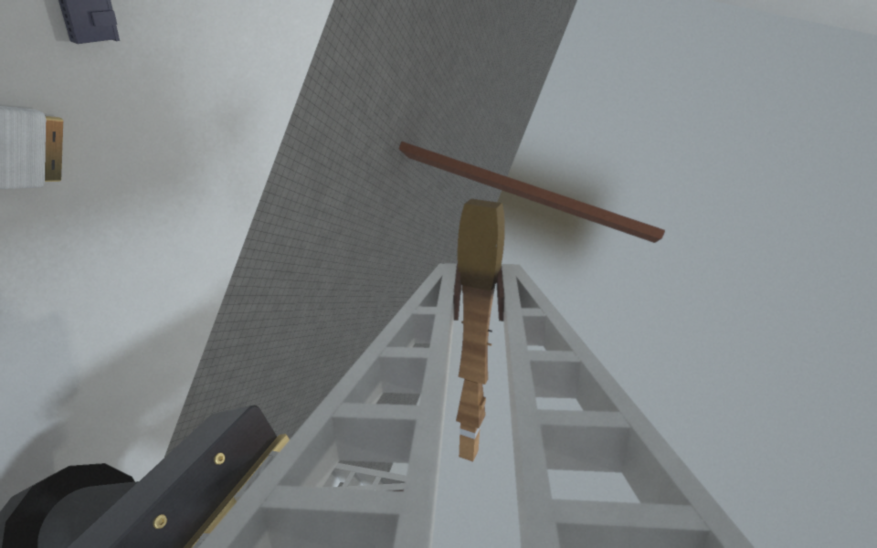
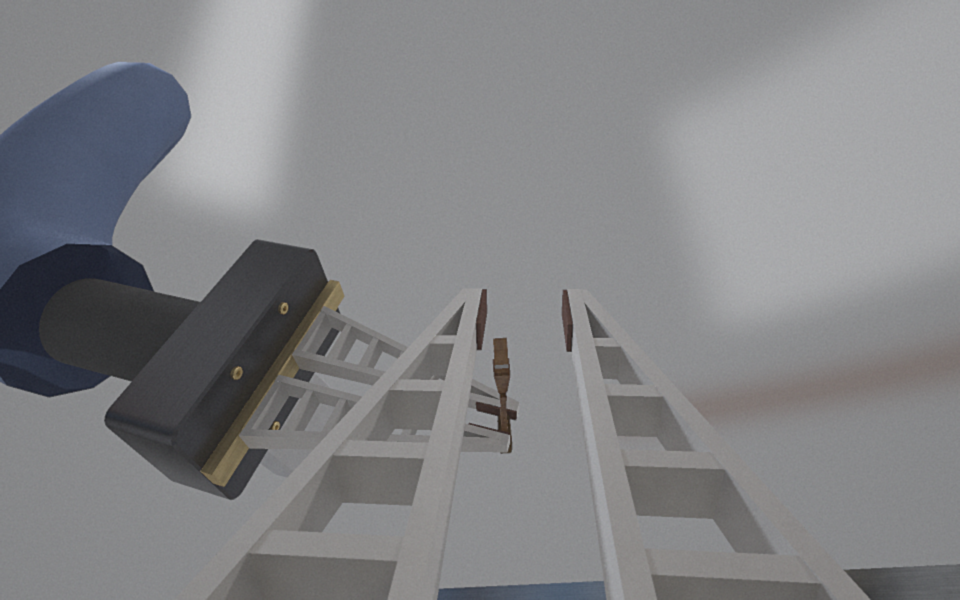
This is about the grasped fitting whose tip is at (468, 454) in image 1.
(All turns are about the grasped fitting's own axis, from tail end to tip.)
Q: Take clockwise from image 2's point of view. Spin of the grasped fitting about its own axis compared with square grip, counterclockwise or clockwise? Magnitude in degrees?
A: Counterclockwise, 19 degrees
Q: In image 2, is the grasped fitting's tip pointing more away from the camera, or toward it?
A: Toward
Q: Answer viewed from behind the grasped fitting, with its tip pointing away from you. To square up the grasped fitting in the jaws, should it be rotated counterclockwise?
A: Yes
